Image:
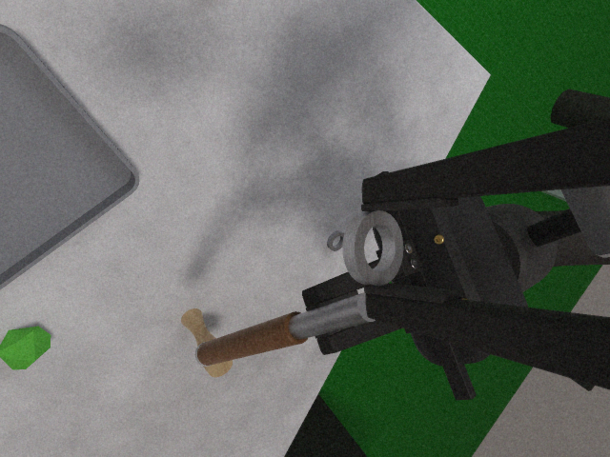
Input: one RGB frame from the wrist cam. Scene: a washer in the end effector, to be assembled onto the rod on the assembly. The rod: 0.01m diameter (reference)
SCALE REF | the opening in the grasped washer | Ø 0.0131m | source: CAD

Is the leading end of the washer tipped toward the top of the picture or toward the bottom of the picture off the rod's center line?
up
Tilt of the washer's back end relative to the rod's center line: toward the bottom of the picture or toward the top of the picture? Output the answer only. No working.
down
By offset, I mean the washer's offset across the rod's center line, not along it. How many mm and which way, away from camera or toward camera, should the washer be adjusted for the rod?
13 mm away from the camera.
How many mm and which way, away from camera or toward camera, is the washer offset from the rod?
13 mm toward the camera.
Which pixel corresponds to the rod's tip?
[368, 306]
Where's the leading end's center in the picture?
[367, 247]
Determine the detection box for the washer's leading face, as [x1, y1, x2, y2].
[341, 211, 390, 284]
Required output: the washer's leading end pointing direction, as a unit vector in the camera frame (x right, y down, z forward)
[-0.64, 0.02, 0.77]
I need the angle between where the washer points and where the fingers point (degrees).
0
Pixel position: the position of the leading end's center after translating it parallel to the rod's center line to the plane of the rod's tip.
[323, 267]
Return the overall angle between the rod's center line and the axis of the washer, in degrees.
19
